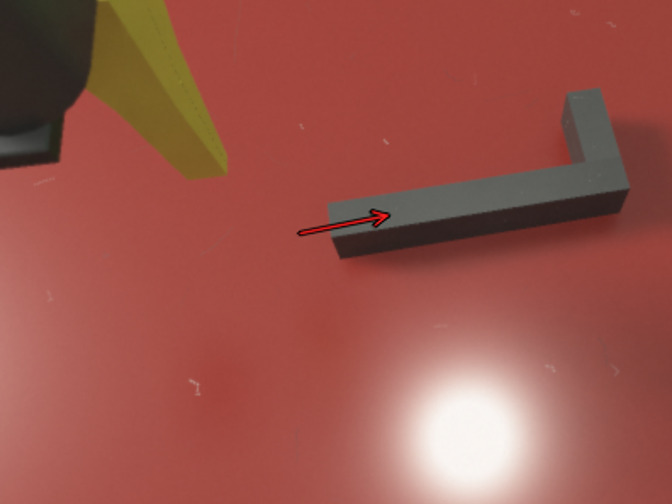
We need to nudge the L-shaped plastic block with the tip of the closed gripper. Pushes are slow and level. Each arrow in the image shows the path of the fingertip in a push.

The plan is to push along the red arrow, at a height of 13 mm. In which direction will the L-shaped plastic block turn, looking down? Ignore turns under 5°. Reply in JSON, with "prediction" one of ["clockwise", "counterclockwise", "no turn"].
{"prediction": "no turn"}
